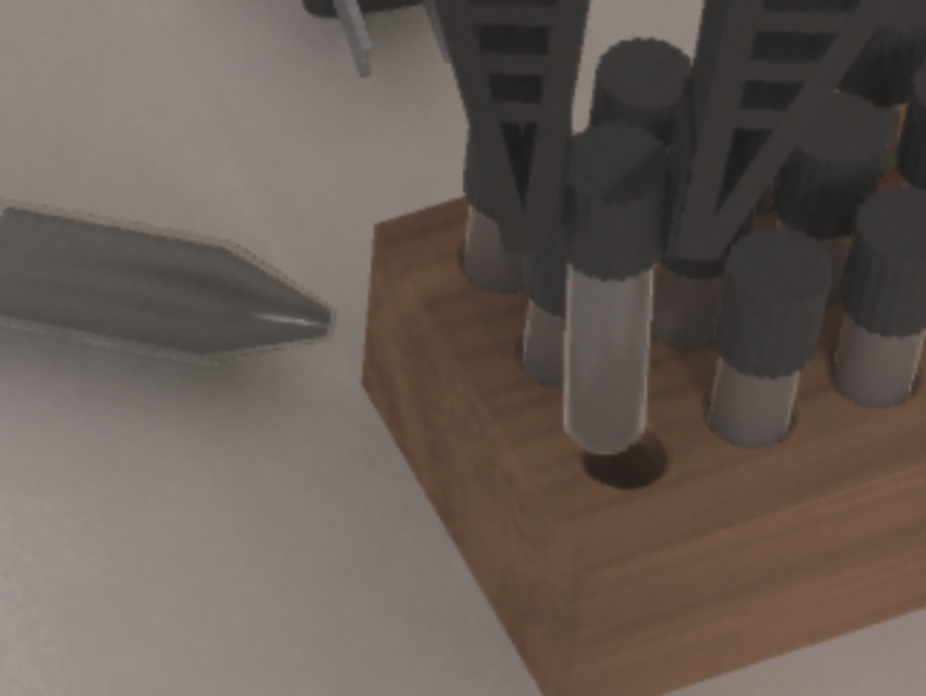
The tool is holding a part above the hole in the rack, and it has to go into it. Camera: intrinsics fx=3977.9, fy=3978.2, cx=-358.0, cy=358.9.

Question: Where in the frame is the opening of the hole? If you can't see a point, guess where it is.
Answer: (624, 452)
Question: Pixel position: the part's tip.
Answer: (603, 425)
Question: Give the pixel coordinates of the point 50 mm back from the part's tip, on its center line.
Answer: (614, 168)
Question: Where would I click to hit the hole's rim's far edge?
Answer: (629, 420)
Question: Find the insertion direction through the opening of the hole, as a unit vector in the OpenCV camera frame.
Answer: [0.09, 0.63, 0.77]
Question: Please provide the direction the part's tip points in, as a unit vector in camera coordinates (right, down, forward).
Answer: [0.16, 0.61, 0.78]
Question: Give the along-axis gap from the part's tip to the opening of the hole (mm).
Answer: 4.8 mm
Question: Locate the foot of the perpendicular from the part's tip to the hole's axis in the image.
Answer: (628, 428)
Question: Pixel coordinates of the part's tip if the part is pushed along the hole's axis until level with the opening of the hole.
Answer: (600, 448)
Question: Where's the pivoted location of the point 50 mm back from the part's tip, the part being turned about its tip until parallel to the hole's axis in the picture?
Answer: (646, 158)
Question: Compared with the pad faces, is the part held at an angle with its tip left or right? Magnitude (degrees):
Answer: right, 4°
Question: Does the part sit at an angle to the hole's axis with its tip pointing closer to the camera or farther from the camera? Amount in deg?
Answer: farther, 2°
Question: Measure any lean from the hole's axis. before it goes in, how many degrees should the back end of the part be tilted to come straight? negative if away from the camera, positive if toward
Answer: -2°
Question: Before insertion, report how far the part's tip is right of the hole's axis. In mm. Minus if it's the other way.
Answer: -3.0
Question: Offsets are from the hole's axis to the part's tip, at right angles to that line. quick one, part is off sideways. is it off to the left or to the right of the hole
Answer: to the left
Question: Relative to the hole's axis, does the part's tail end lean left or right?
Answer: left
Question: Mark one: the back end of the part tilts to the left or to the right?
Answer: left
